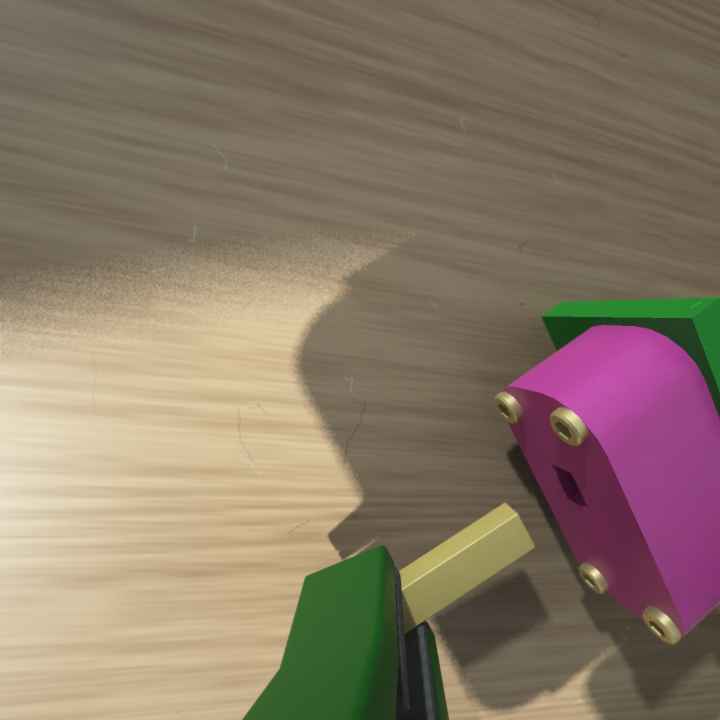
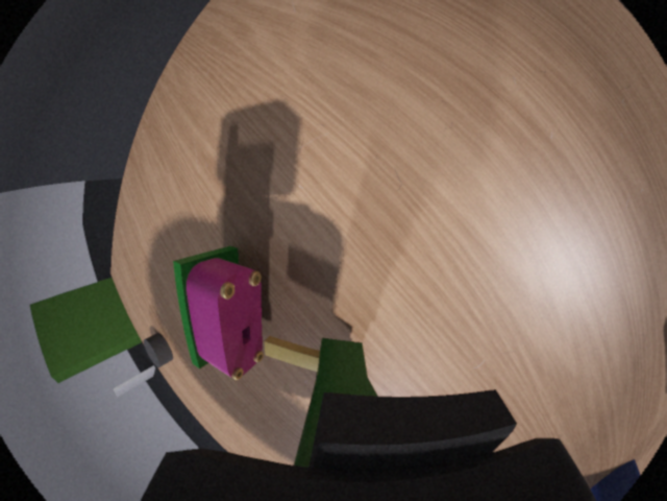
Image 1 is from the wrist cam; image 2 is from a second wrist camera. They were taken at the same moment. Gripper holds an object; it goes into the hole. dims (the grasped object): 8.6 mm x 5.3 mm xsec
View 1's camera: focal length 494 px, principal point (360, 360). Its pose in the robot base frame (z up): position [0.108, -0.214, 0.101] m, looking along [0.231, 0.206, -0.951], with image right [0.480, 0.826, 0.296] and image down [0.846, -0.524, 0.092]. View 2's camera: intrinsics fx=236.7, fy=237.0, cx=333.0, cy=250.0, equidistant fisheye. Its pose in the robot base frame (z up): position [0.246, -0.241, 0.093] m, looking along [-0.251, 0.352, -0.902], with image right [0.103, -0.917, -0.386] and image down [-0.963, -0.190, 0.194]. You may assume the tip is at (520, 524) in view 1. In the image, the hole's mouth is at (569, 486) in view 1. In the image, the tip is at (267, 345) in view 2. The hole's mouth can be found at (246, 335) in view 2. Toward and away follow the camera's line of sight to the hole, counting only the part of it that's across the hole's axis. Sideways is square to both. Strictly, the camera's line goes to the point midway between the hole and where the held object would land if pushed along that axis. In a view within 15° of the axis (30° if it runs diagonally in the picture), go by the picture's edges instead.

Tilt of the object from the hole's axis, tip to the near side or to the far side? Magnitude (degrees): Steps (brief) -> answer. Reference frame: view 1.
Tip at (520, 524)
20 mm back along its center line: (435, 580)
If it were straight, that would be at (440, 586)
The difference has a component of 0.9 px to the far side
At about 0.48 px/mm, that's 0.9 / 0.48 = 1.9 mm
Its back end leans asin(1.9 / 20) = 5° that way, so its tip points to the near side
Final answer: 5° to the near side

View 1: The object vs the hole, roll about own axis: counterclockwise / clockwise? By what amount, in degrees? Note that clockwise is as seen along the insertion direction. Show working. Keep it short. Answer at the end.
Across its tip, its midline runs from (511, 507) to (529, 540)
Matched to the hole, that would run from (511, 507) to (529, 540)
So it's rolled about 0°
Final answer: 0°

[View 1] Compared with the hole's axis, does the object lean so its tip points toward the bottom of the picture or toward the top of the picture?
down
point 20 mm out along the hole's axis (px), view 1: (493, 546)
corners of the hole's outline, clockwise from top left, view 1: (550, 463), (571, 472), (589, 510), (568, 499)
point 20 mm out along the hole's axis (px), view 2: (279, 350)
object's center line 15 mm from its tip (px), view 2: (296, 354)
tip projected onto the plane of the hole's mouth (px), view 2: (246, 335)
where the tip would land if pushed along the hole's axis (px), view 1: (569, 486)

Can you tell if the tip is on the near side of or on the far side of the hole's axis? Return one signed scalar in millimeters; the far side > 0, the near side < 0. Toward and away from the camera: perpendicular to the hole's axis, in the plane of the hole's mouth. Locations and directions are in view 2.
0.1
